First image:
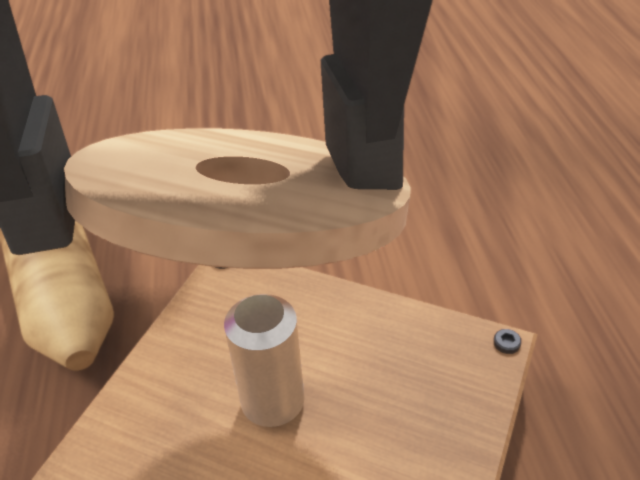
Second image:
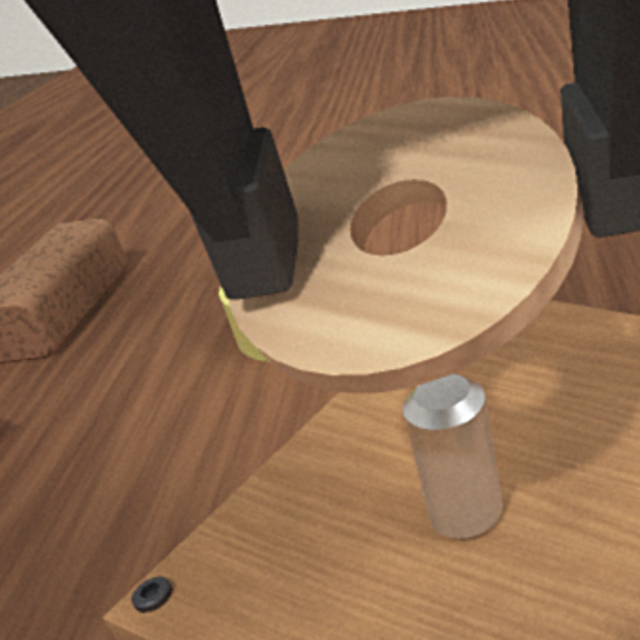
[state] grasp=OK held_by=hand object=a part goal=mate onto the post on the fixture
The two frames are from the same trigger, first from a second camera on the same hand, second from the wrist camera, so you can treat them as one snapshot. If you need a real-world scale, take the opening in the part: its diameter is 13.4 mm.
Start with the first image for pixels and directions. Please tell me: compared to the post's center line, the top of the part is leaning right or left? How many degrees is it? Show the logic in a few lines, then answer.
Bottom at (241, 199)
10 mm back along its center line: (245, 132)
If it were straight, that would be at (232, 142)
The difference has a component of 14.4 px right
At about 7.31 px/mm, that's 14.4 / 7.31 = 2.0 mm
Its top leans asin(2.0 / 10) = 12° that way, so its bottom points left
Answer: right, 12°

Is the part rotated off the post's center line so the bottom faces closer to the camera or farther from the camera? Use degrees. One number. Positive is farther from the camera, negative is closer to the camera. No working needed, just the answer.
-19

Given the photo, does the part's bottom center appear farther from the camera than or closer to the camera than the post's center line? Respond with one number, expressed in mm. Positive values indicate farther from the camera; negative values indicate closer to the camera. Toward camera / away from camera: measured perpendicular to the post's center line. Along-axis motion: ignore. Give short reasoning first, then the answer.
The first image: bottom at (241, 199), post at (259, 313)
The second image: bottom at (410, 238), post at (441, 391)
Let g be the gap along the axis, d the offset away from the first image's camera, and s the offset to the right in the first image
s ≈ 0.1 mm
In the first image it looks 16.6 mm out along the axis: 0.66 g + 0.75 d = 16.6
In the second image it looks 21.1 mm out along the axis: 0.79 g - 0.61 d + 0.05 s = 21.1
Solving: g = 26.1 mm, d = -0.8 mm
Answer: -0.8

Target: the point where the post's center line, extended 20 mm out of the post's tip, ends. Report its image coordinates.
(245, 227)

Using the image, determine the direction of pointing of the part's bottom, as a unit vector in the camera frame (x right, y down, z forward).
[-0.10, 0.92, 0.38]

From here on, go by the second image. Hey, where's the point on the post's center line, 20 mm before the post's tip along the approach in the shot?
(419, 279)

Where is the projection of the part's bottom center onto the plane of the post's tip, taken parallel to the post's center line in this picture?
(441, 388)

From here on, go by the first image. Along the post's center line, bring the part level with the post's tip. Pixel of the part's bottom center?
(259, 316)

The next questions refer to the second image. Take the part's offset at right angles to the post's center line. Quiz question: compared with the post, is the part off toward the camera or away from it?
Away from it

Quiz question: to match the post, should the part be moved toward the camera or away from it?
Toward it

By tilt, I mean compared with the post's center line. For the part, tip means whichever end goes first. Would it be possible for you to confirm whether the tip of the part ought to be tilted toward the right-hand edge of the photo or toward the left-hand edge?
It ought to be tilted toward the left-hand edge.
